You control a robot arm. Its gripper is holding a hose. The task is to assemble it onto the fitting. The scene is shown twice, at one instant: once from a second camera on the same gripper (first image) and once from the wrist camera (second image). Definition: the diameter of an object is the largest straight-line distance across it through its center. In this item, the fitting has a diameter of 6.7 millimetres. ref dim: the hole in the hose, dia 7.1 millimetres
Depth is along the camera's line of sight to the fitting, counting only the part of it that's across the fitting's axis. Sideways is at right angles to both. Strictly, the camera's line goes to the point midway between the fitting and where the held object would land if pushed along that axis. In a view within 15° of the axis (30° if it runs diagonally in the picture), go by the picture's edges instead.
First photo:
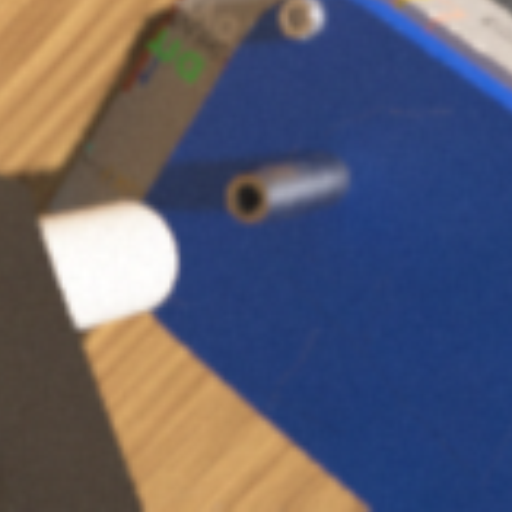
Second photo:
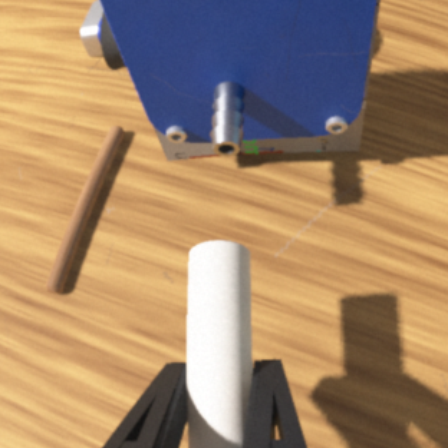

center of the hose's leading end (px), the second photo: (220, 253)
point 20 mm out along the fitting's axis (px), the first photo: (134, 226)
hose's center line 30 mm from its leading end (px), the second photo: (220, 429)
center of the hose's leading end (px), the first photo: (128, 256)
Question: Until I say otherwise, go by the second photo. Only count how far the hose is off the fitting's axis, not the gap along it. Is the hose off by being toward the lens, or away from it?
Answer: Toward the lens, 3.4 mm.
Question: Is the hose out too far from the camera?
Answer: No
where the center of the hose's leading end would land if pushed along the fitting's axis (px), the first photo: (270, 219)
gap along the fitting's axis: 24.7 mm
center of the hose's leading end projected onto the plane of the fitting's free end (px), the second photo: (224, 139)
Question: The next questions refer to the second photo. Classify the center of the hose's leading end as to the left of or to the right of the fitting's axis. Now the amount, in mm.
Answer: left, 0.4 mm
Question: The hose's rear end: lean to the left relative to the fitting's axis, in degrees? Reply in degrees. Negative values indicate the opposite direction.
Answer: -0.5
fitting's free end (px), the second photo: (226, 149)
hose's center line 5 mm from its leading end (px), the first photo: (94, 265)
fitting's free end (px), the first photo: (248, 198)
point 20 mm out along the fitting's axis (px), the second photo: (222, 237)
